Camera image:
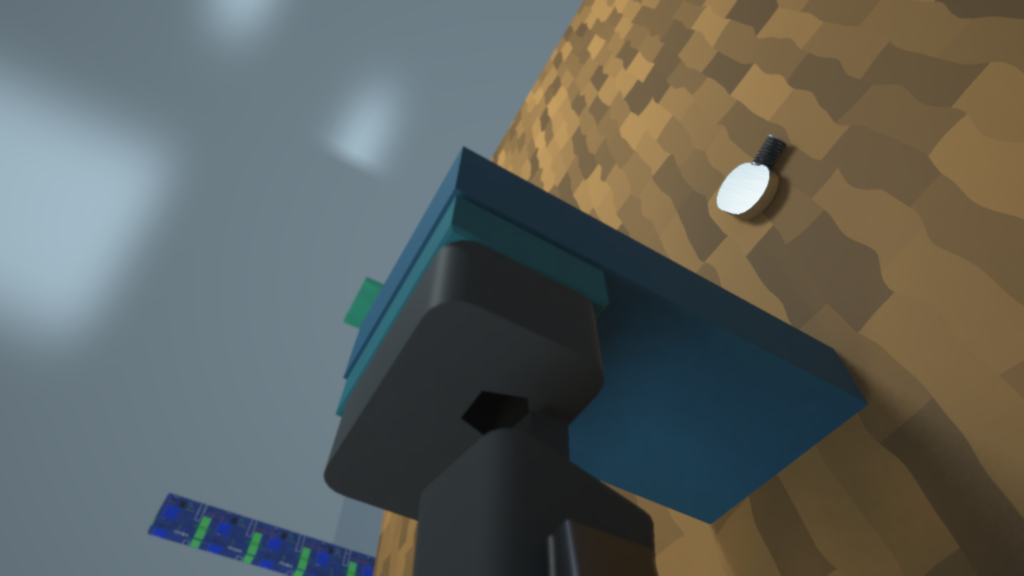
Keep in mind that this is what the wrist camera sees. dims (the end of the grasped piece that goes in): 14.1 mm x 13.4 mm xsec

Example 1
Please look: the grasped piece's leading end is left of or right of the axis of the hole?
Right

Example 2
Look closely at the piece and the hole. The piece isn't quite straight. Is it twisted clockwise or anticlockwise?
clockwise

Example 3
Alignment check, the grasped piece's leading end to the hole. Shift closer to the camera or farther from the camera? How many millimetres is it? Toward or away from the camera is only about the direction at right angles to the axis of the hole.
Closer, 1.2 mm

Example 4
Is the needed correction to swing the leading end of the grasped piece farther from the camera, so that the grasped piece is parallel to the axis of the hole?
No

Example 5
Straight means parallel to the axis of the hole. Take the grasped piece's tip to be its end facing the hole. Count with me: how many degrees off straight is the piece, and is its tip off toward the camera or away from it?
6 degrees, away from the camera.

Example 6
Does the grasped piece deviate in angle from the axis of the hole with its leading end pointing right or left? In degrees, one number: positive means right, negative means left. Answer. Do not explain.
2

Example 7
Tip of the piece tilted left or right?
Right

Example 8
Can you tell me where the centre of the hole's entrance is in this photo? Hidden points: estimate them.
(498, 415)

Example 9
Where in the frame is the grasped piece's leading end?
(539, 435)

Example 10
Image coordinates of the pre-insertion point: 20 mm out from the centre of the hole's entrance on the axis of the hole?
(495, 491)

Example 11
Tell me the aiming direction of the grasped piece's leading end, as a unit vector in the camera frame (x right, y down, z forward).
[0.05, -0.49, 0.87]

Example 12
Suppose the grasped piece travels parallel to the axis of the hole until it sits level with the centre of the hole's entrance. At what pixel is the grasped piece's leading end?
(538, 419)
